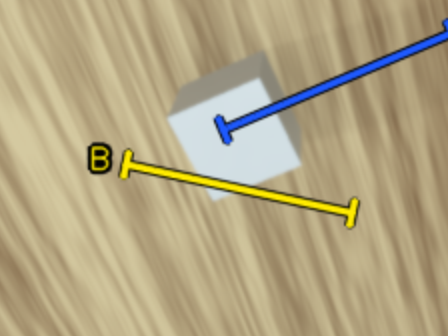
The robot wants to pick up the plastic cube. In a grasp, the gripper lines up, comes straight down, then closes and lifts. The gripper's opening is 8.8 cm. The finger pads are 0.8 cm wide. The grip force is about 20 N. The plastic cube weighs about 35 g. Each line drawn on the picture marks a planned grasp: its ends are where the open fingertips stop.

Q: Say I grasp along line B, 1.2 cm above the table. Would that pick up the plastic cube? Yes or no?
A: No
